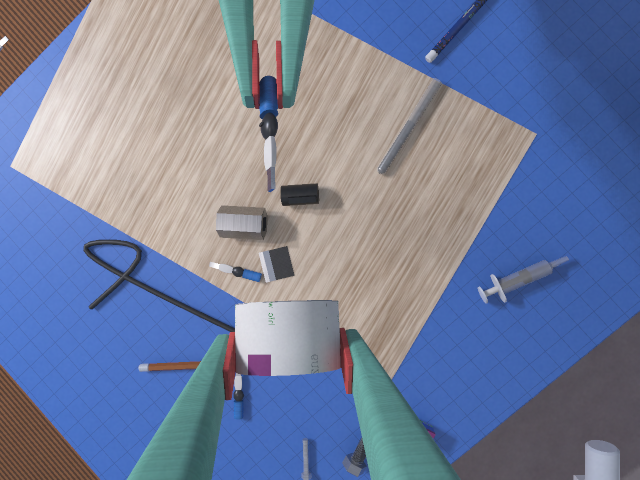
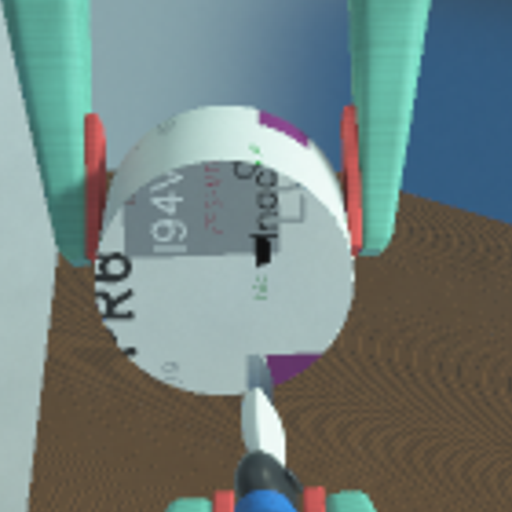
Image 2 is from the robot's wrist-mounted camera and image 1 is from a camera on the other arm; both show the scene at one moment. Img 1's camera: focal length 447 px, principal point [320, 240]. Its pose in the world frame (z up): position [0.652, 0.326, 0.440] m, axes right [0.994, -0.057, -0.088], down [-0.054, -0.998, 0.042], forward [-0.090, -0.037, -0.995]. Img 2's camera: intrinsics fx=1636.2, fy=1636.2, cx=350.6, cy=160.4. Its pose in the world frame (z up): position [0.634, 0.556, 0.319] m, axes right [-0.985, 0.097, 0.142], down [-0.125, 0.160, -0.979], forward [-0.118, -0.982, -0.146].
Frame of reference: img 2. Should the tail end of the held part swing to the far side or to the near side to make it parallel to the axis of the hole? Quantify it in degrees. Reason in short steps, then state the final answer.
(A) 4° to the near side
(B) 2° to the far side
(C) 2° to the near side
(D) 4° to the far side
If it were straight, the held part would be seen about 28° from end-on
It's seen about 32° from end-on
Its tail end leans 32 - 28 = 4° to the far side, so its tip points to the near side
So: A
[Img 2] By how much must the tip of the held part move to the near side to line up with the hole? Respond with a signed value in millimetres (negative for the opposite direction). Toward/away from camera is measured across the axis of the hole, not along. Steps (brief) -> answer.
Img 2: tip at [260, 364], hole at [262, 251]
Img 1: tip at [271, 190], hole at [271, 303]
Let g be the gap along the axis, d the offset away from img 2's camera, and s the offset to the right in img 2
s ≈ -0.9 mm
In img 2 it looks 15.3 mm out along the axis: 0.41 g + 0.91 d = 15.3
In img 1 it looks 45.7 mm out along the axis: 1.0 g - 0.04 d = 45.7
Solving: g = 45.6 mm, d = -3.7 mm
So: -3.7
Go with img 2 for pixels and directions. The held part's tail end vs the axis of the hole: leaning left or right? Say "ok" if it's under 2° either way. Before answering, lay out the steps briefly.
Tip at [260, 364]
30 mm back along its center line: [267, 500]
If it were straight, that would be at [263, 486]
The difference has a component of 3.2 px right
At about 8.44 px/mm, that's 3.2 / 8.44 = 0.4 mm
Its tail end leans asin(0.4 / 30) = 1° that way, so its tip points left
So: ok
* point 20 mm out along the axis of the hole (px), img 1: [270, 253]
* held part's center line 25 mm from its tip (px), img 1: [269, 134]
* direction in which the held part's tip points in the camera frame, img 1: [0.05, 0.97, -0.24]
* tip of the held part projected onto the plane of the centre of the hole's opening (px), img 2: [256, 229]
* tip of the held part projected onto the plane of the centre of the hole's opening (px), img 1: [273, 302]
